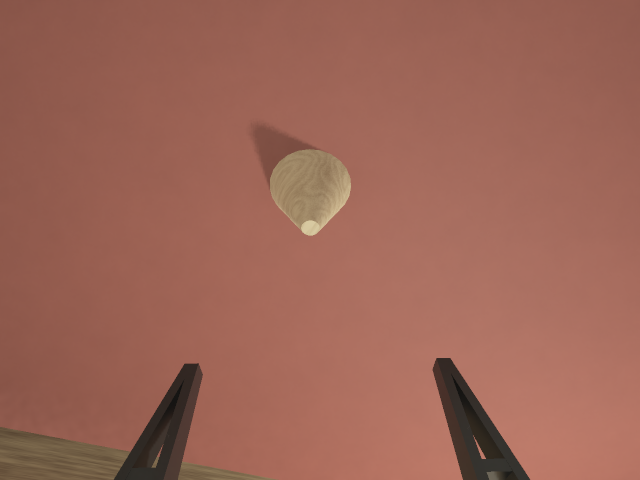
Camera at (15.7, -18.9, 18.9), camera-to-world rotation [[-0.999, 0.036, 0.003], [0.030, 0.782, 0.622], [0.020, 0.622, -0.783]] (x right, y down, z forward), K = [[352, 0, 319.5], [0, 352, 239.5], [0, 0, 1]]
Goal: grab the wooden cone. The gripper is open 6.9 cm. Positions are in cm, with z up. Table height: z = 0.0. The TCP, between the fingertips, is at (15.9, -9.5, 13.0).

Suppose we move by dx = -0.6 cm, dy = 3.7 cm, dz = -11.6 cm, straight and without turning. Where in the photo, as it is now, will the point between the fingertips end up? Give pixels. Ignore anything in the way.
(326, 229)

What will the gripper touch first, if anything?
Nothing

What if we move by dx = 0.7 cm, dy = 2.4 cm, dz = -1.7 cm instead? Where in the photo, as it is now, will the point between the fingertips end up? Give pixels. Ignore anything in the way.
(299, 361)

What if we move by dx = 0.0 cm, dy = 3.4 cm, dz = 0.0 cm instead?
(321, 419)

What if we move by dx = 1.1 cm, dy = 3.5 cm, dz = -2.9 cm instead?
(294, 351)

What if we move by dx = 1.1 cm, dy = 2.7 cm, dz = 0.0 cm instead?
(288, 411)
